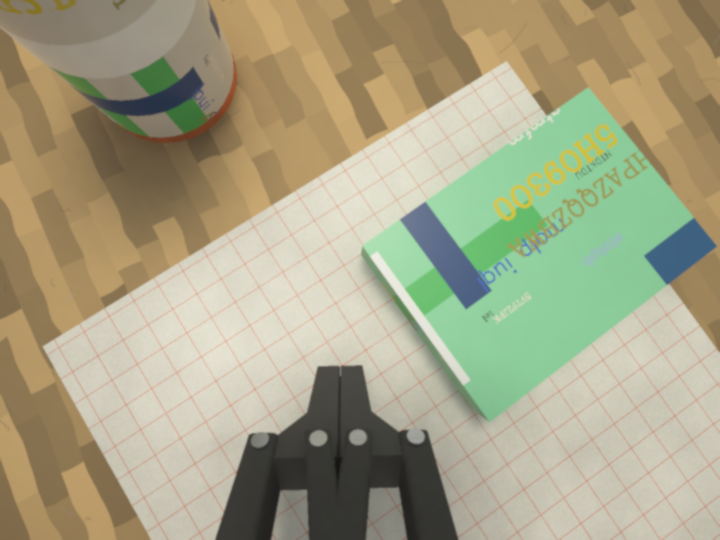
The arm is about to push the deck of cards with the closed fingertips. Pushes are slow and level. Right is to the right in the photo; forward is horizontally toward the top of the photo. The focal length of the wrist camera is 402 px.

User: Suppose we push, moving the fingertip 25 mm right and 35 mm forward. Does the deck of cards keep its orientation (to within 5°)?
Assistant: No.
